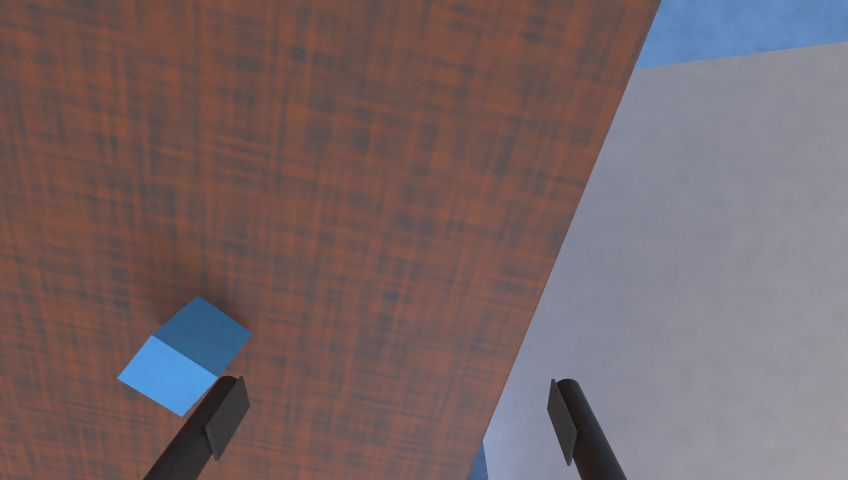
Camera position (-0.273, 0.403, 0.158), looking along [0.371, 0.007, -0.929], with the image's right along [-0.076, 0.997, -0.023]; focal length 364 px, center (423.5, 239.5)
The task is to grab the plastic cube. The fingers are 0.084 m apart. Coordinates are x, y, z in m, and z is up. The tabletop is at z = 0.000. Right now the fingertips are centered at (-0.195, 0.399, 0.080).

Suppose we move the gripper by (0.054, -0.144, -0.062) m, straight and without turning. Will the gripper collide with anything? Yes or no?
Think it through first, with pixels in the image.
Path of the gripper's tip: (396, 392) to (107, 359)
Height above the table: 0.080 m to 0.019 m
After 0.144 m, a finger hits the plastic cube at (223, 369).
Answer: Yes
